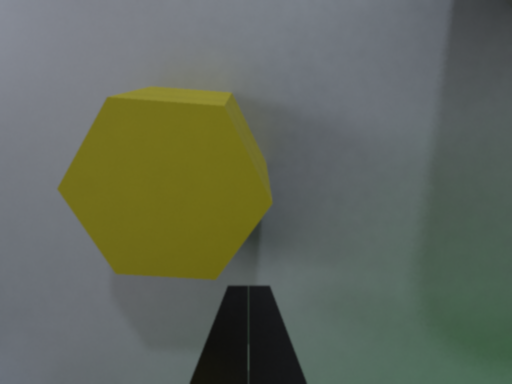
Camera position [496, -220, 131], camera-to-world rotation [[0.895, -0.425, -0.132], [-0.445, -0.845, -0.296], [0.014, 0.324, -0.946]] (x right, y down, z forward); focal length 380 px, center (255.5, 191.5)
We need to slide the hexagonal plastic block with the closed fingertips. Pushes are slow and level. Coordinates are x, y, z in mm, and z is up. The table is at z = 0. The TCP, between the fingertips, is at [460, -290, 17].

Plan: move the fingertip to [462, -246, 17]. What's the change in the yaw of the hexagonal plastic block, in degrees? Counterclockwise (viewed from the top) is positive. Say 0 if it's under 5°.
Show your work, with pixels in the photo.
The push goes from [248, 296] to [191, 189].
In the photo, it goes mostly up.
The center of mass is at [180, 173].
The push's line passes through the center of mass.
Pushing up, through the center of mass, slides it with almost no turn.
Answer: 0
